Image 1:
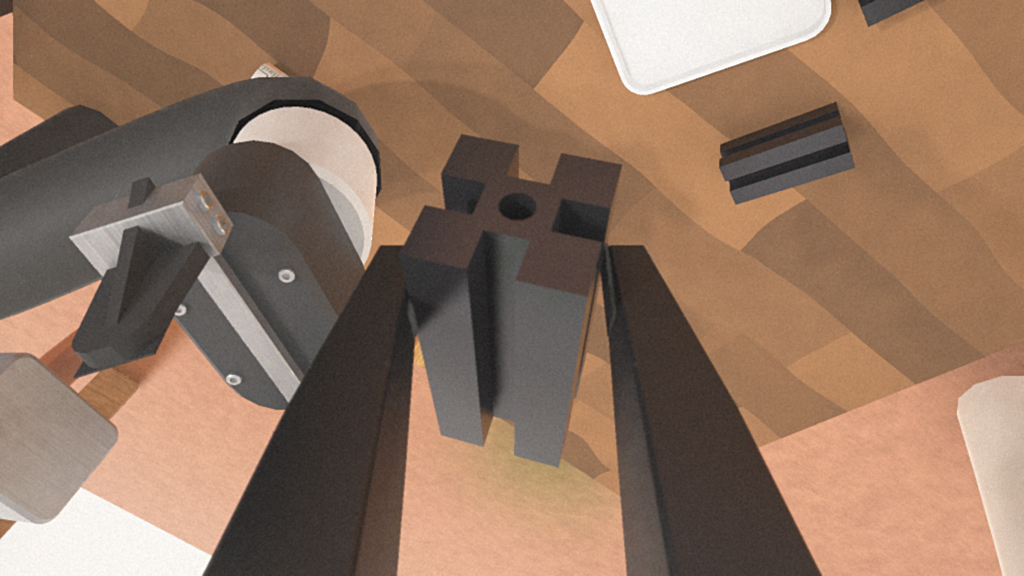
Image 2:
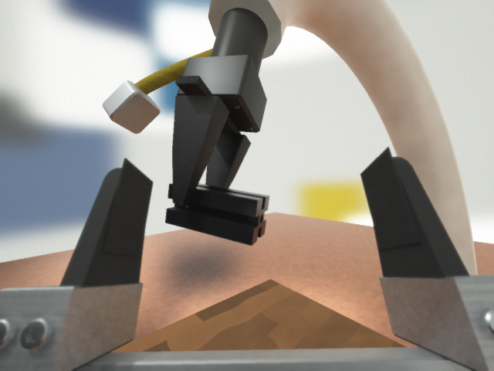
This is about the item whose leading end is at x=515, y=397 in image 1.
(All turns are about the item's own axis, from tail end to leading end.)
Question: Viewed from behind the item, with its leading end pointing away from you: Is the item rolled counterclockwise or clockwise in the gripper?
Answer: Clockwise
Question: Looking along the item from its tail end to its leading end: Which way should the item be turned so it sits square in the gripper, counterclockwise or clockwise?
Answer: Counterclockwise
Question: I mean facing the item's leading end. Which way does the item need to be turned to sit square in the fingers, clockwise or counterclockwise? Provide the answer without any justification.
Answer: Clockwise
